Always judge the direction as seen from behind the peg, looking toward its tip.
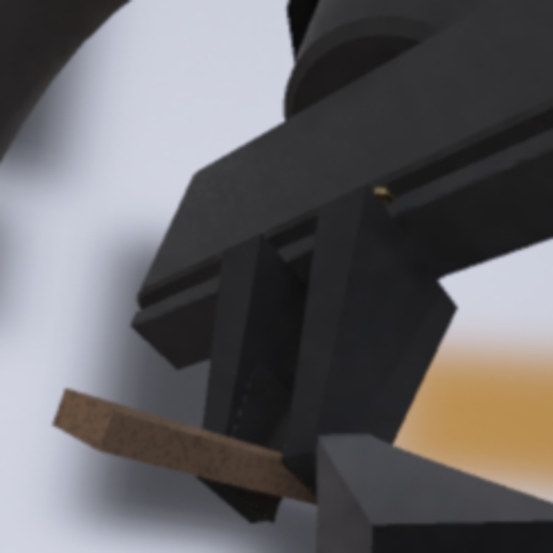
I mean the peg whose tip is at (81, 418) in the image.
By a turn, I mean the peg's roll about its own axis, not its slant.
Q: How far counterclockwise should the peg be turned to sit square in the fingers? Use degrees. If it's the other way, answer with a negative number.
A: -28

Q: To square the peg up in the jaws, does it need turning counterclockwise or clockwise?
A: clockwise
